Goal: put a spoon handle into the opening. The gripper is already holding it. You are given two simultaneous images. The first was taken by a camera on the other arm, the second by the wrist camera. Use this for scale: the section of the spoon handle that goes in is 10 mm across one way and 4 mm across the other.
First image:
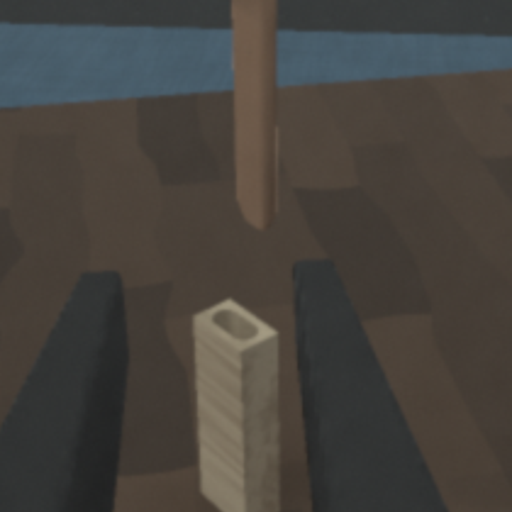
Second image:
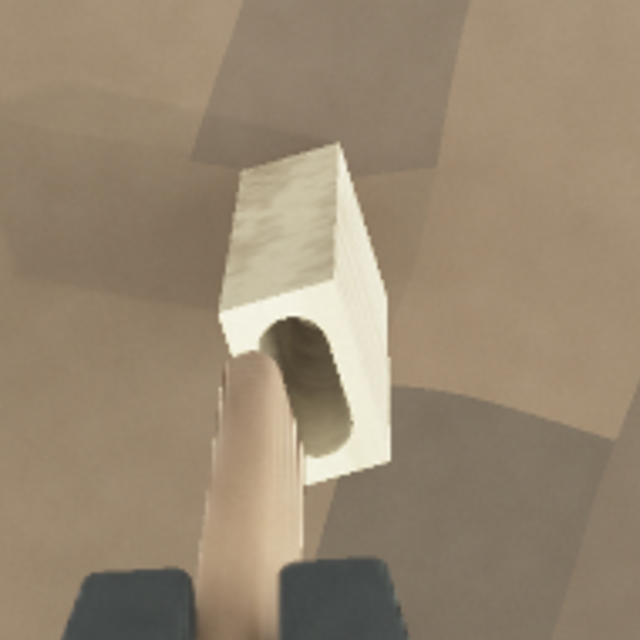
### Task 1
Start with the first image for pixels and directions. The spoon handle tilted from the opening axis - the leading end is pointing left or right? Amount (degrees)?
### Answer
left, 0.2°
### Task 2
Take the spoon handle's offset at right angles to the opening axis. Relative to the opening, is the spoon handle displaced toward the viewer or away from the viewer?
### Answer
Toward the viewer
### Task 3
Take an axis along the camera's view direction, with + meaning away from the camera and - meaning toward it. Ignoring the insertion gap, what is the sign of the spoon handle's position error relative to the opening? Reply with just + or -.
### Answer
-
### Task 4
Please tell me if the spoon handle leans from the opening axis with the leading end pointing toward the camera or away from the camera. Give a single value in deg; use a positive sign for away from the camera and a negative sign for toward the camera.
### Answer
2.0
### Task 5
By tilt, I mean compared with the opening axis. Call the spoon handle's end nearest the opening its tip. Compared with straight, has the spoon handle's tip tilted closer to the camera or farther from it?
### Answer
Farther from the camera.
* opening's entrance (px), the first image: (234, 324)
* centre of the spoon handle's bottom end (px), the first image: (257, 222)
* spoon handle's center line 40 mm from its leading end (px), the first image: (254, 25)
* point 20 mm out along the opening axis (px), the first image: (232, 238)
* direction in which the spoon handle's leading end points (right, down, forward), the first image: [0.01, 0.91, 0.42]
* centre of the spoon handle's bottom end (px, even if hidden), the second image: (265, 403)
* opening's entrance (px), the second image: (305, 387)
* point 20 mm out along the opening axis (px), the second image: (299, 473)
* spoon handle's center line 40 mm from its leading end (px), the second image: (249, 603)
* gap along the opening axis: 27.2 mm
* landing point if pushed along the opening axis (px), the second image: (276, 294)
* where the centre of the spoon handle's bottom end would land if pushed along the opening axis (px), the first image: (259, 342)
